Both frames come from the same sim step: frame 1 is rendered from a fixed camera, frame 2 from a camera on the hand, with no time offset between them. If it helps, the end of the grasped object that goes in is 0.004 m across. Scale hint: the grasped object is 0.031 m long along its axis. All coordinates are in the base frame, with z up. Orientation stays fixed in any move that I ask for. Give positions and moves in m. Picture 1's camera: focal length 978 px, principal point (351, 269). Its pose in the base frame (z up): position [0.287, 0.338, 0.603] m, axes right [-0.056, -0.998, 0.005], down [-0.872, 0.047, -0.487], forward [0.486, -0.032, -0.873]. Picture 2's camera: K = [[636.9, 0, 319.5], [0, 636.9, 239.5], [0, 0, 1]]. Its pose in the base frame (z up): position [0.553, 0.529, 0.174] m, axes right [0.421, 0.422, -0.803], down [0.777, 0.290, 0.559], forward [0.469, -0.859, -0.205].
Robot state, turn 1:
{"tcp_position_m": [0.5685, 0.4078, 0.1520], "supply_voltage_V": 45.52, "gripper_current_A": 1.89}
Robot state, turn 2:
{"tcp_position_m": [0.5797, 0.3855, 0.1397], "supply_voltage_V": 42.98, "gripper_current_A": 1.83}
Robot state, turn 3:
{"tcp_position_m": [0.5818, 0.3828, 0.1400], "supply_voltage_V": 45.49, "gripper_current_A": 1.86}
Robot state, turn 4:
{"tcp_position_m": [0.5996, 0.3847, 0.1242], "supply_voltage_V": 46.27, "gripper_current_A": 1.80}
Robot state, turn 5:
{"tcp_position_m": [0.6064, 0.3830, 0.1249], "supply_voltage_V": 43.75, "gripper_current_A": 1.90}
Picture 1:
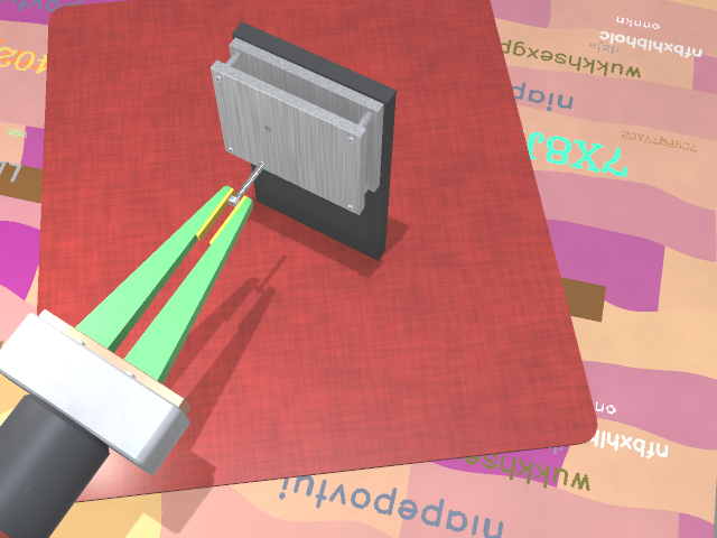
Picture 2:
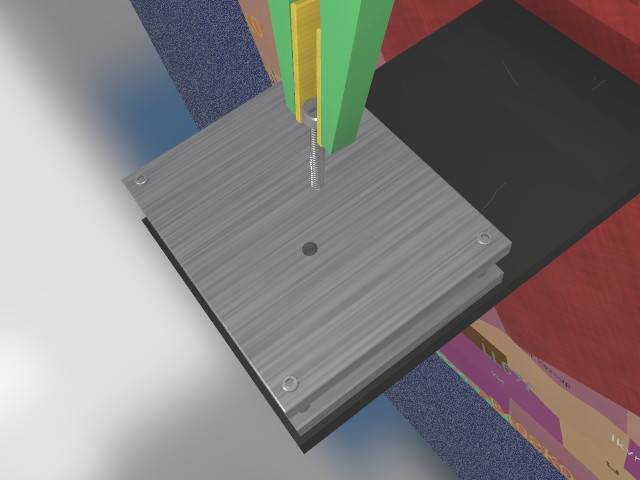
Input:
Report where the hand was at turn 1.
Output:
[0.5685, 0.4078, 0.1520]

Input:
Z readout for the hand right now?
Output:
0.1249 m

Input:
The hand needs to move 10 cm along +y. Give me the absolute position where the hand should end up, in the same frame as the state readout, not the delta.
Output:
[0.6064, 0.4830, 0.1249]
